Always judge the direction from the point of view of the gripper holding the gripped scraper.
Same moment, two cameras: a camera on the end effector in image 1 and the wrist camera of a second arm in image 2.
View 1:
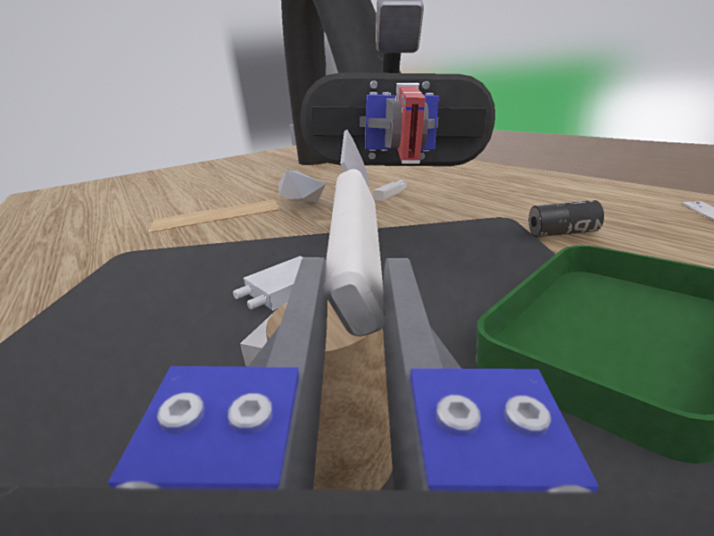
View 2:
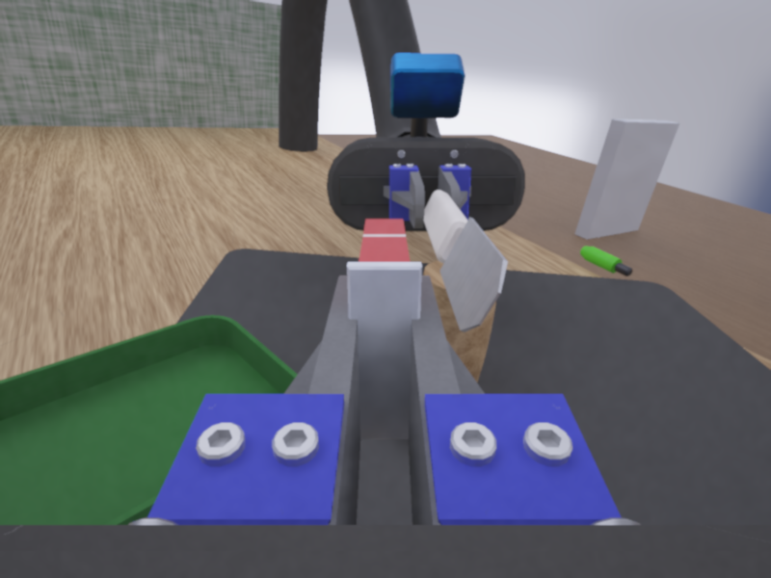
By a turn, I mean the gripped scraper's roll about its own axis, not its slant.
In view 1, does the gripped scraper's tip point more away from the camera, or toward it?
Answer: away
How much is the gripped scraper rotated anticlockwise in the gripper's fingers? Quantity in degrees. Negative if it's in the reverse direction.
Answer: 25
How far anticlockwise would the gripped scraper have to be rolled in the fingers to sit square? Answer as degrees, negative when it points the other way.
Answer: -25
